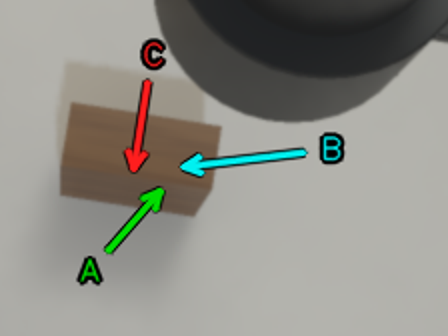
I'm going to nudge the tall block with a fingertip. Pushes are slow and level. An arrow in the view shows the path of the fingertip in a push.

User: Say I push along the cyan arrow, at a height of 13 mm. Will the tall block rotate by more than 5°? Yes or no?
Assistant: No
